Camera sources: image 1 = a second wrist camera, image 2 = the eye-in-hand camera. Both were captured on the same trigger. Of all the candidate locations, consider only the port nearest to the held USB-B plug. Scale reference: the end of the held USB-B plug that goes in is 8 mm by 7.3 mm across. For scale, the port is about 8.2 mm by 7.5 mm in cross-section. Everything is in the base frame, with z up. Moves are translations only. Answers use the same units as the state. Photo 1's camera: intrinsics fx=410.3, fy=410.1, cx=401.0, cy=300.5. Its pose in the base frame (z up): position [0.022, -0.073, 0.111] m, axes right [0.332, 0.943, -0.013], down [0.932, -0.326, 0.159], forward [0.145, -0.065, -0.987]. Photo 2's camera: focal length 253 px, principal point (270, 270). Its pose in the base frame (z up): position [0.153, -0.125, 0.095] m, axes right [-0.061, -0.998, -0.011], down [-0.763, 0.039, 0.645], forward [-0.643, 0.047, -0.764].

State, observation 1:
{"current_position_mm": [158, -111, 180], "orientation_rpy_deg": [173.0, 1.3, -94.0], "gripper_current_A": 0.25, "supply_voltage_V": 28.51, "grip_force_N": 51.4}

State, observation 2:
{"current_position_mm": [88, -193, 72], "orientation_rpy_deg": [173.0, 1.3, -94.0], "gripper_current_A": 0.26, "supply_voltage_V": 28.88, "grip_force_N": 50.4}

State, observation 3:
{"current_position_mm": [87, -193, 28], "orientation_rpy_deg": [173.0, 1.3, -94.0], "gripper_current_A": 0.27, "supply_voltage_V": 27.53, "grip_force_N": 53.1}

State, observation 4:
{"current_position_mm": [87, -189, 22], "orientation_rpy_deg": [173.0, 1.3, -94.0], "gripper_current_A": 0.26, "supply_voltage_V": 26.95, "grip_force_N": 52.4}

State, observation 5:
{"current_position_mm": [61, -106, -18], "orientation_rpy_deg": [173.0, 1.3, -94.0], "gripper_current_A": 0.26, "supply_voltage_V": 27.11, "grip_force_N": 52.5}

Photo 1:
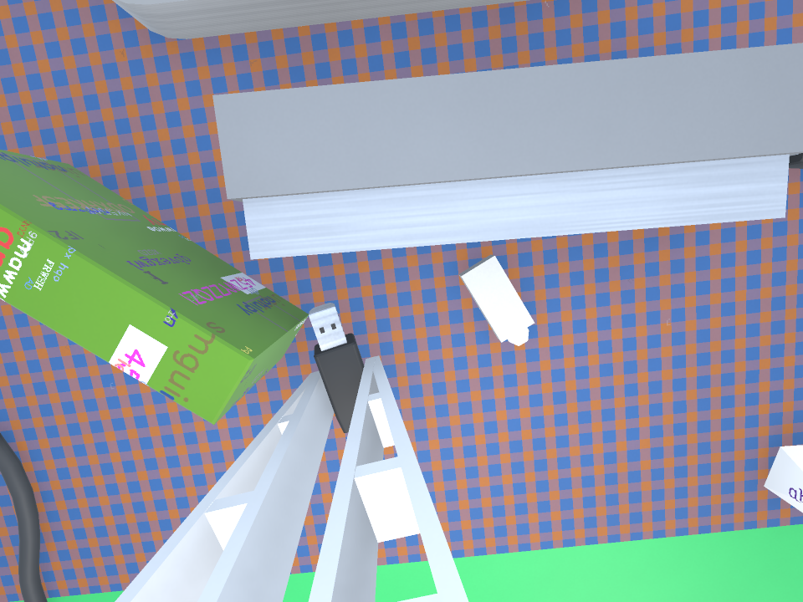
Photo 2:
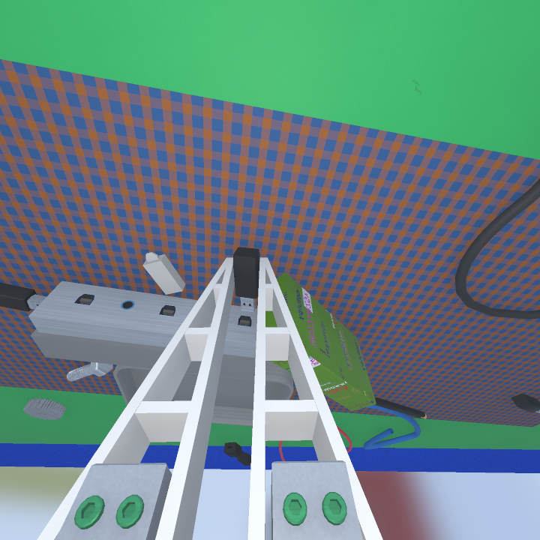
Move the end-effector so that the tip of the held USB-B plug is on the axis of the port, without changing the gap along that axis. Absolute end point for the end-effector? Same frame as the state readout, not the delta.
[61, -106, -20]
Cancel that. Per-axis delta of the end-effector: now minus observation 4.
[-26, 83, -40]
